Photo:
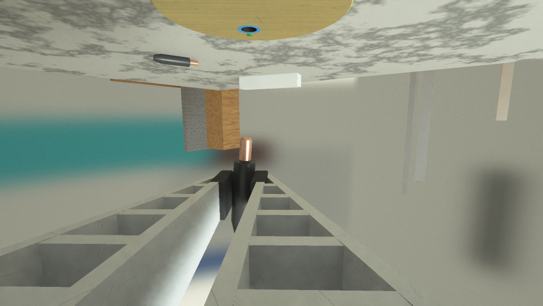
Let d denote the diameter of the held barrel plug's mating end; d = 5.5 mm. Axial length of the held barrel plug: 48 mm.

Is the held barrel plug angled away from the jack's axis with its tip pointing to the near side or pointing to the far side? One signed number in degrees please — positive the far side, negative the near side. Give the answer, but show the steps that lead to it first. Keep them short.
If it were straight, the held barrel plug would be seen about 95° from end-on
It's seen about 100° from end-on
Its tail end leans 100 - 95 = 5° to the far side, so its tip points to the near side
Answer: -5
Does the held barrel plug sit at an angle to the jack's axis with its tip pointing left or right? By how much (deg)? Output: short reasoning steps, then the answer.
Tip at (246, 137)
30 mm back along its center line: (242, 199)
If it were straight, that would be at (247, 201)
The difference has a component of 4.9 px left
At about 2.13 px/mm, that's 4.9 / 2.13 = 2.3 mm
Its tail end leans asin(2.3 / 30) = 4° that way, so its tip points right
Answer: right, 4°
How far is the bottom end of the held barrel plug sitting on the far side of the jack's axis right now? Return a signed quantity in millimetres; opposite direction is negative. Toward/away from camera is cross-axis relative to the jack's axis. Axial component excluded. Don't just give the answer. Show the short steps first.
Tip at (246, 137), jack at (248, 29)
Gap along the axis ≈ 43.2 mm
Pushed straight in, it lands at (244, 35)
Its miss has a component of 5.9 px to the far side
Scale that way ≈ 0.82 px/mm
Offset = 5.9 / 0.82 = 7.2 mm
Answer: 7.2
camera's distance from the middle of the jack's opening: 10.9 cm
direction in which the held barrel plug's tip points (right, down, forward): [0.08, -0.97, -0.23]
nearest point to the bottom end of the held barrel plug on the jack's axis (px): (250, 138)
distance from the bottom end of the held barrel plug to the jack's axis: 7.5 mm
